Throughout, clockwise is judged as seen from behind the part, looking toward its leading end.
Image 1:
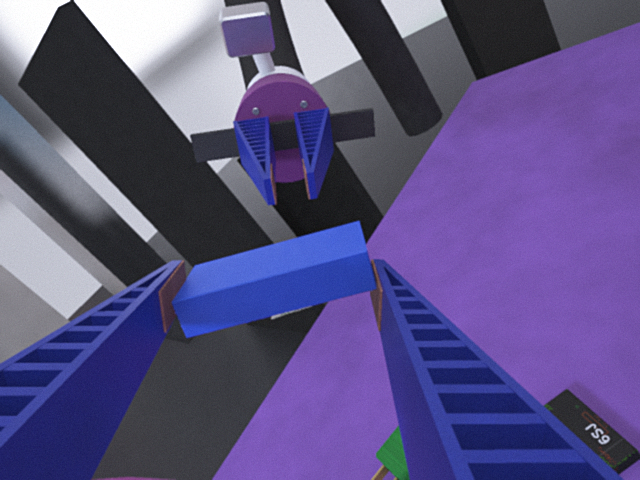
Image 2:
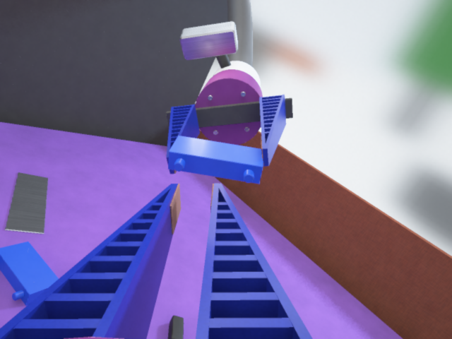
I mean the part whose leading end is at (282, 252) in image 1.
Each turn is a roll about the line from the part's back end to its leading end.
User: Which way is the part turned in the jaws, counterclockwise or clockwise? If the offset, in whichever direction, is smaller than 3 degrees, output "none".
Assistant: Counterclockwise

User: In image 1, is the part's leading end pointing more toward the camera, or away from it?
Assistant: Away
